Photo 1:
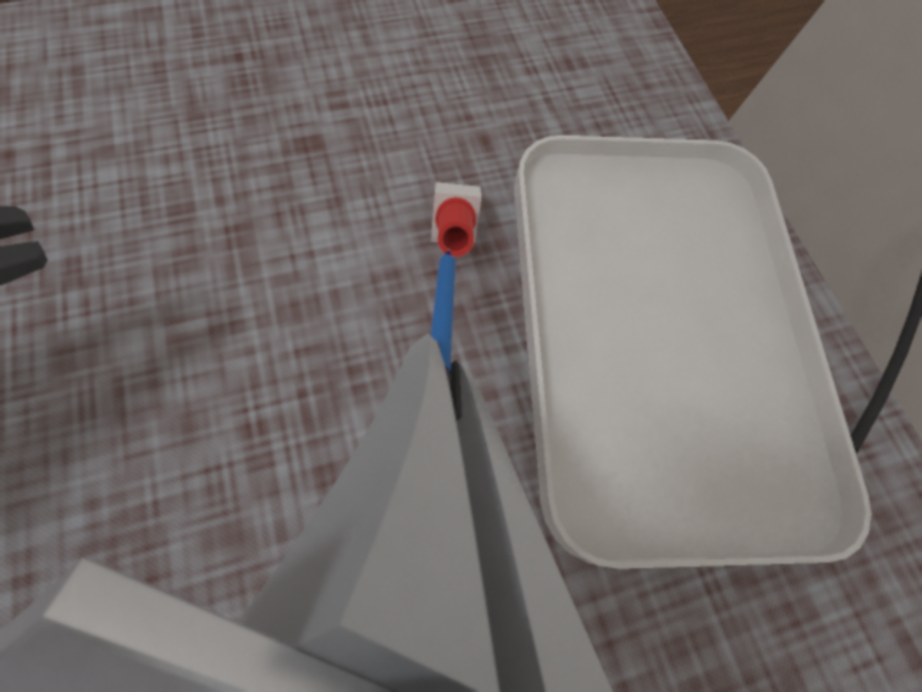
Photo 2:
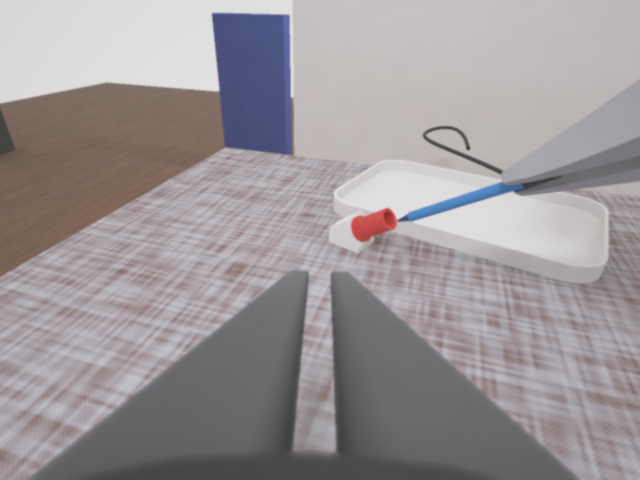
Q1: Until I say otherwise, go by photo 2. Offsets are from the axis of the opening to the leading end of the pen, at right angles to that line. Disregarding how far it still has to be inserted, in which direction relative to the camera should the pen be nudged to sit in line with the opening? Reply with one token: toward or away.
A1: away
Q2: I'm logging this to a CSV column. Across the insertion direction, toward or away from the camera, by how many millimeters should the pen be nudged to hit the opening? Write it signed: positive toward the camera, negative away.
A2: -2.6
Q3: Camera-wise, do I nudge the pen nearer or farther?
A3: farther
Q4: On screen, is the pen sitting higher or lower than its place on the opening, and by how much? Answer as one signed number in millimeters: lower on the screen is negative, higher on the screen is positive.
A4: -3.4 mm
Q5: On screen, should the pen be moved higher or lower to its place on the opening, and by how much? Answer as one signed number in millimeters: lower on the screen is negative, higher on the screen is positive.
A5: +3.4 mm
